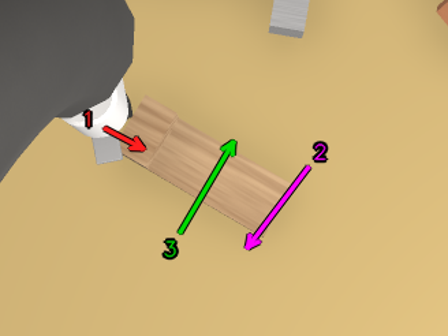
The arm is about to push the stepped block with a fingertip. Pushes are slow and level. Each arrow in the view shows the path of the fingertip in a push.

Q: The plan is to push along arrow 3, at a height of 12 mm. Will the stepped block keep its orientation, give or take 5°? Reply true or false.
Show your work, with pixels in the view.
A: The push goes from (180, 232) to (233, 142).
In the view, it goes mostly up.
The center of mass is at (190, 159).
The push's line passes right of the center of mass.
Pushing up, right of the center of mass, turns it counterclockwise.
Answer: false
